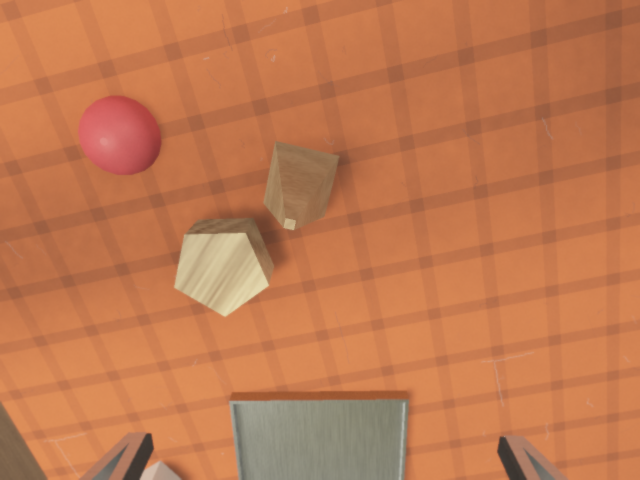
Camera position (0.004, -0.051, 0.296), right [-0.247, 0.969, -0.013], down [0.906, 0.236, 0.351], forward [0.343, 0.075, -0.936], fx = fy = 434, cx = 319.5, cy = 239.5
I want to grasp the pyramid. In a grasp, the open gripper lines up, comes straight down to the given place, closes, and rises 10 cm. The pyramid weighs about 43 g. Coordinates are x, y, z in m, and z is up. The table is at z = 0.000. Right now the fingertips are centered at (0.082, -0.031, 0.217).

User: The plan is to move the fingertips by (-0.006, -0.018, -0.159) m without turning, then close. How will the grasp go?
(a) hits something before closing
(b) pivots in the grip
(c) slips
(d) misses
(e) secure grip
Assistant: e
